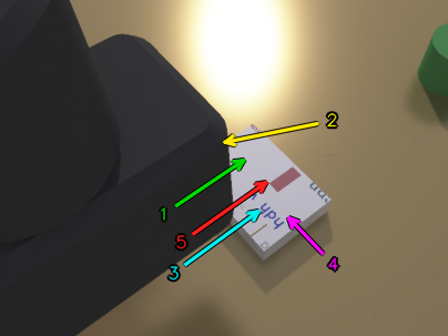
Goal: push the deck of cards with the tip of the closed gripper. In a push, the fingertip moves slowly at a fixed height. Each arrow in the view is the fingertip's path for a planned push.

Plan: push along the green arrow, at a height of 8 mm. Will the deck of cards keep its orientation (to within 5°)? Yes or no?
No
